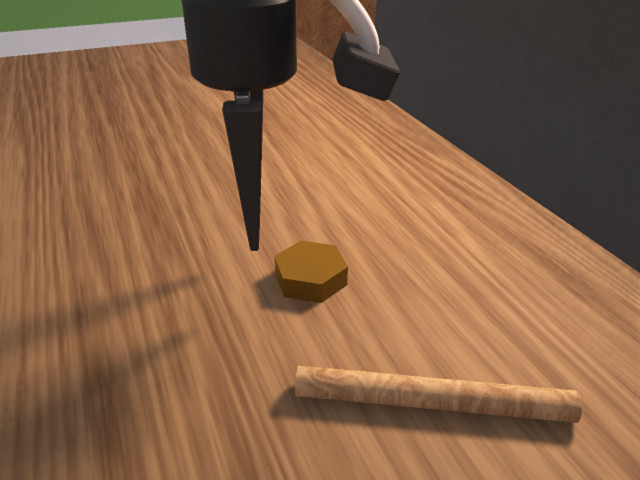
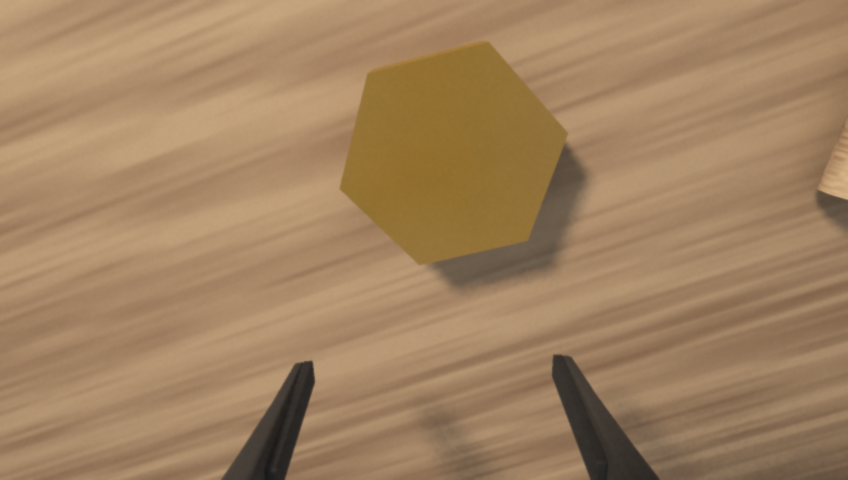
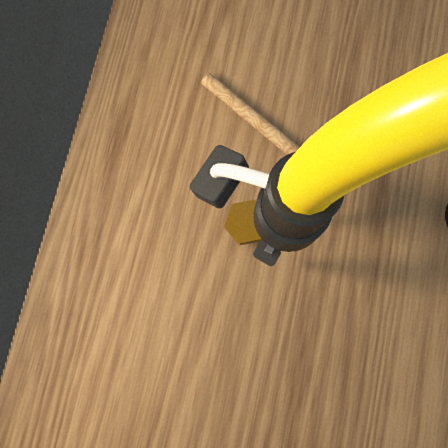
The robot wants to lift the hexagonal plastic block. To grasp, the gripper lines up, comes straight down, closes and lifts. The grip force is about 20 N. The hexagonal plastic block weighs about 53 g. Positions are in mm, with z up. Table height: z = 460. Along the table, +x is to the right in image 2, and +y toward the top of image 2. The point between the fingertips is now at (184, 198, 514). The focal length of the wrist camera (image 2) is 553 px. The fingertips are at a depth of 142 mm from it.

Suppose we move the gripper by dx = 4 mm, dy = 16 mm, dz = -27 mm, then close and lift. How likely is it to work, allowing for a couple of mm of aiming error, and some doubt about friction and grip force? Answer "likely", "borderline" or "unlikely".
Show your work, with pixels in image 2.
Open fingertips: (340, 269) and (549, 264)
Their height above the table: 26 mm
Way in: clear.
Between the pads: nothing. They close 6 mm short of it.
Answer: unlikely
